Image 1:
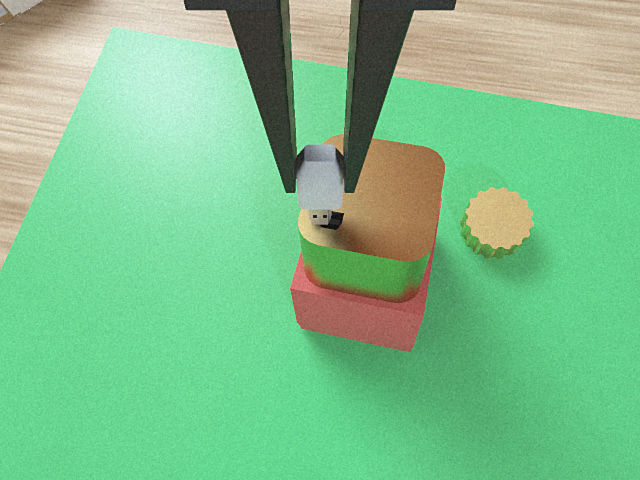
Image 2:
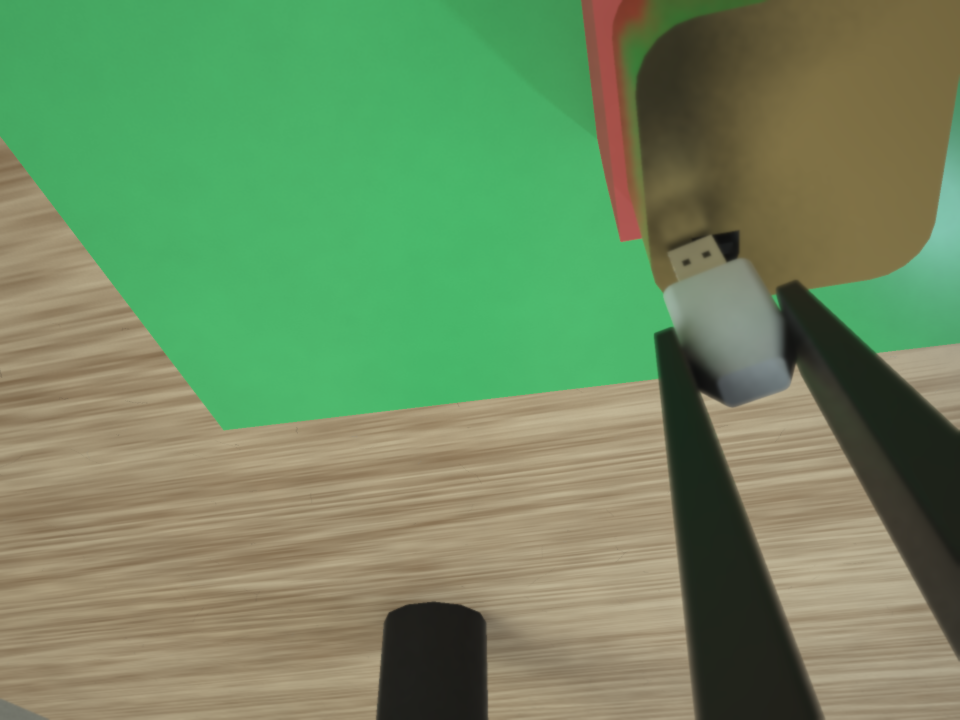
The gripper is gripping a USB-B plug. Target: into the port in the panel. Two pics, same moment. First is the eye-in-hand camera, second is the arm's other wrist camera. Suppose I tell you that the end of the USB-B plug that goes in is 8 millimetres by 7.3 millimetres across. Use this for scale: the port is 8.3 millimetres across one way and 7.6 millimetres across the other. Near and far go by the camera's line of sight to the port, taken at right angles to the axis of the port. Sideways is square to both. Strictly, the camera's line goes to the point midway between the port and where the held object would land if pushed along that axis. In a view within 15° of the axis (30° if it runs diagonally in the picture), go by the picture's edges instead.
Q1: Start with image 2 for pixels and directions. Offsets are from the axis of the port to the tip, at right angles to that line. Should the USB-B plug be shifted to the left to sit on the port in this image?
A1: No
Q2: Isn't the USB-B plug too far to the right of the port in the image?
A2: No
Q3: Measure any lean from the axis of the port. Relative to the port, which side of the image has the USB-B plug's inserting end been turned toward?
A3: Left
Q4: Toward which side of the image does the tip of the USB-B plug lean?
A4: Left
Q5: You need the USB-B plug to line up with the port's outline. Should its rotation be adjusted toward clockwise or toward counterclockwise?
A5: It should be adjusted toward clockwise.
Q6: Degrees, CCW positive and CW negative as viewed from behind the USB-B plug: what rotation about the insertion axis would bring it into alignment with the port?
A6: -14°
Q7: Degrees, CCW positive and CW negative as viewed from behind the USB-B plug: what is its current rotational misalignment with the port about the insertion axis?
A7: 14°
